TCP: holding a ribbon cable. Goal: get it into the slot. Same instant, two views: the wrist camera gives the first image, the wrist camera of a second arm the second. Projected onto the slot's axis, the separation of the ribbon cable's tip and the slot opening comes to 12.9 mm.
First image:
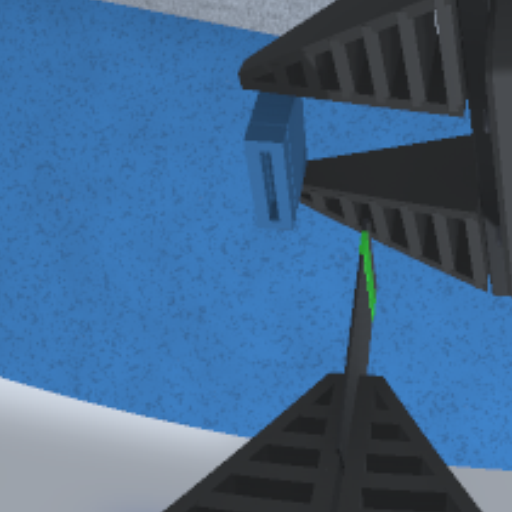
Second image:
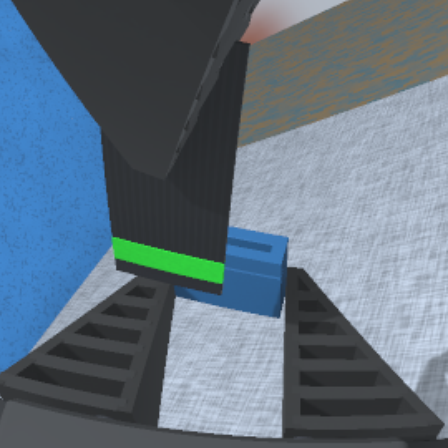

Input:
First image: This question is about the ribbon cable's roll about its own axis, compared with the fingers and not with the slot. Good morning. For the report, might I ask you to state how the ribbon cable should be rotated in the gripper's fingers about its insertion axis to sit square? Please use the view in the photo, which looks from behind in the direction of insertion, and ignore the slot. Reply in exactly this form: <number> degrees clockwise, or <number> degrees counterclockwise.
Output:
4 degrees clockwise
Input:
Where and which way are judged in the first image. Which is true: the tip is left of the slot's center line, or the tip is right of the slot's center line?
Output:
right
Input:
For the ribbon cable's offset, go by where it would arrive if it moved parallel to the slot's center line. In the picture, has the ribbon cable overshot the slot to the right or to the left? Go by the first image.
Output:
It has overshot to the right.
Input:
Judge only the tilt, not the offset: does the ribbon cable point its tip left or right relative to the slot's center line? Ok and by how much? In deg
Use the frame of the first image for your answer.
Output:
right, 1°
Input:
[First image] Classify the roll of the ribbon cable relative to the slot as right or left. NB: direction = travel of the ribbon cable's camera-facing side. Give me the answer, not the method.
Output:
left
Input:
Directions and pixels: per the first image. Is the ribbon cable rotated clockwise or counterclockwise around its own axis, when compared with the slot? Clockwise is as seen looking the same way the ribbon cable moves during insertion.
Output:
counterclockwise
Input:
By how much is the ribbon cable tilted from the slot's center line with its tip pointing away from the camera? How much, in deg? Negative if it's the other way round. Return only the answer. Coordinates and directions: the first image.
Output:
6
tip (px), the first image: x=370, y=254
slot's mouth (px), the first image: x=269, y=188
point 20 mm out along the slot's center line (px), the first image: x=252, y=259
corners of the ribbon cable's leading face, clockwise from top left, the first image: x=363, y=218, x=368, y=218, x=377, y=287, x=372, y=287
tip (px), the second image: x=168, y=281
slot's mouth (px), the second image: x=225, y=239
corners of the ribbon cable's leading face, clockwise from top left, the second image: x=118, y=265, x=222, y=291, x=221, y=295, x=116, y=270
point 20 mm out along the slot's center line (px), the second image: x=221, y=176
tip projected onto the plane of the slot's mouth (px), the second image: x=176, y=317
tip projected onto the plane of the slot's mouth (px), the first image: x=375, y=208
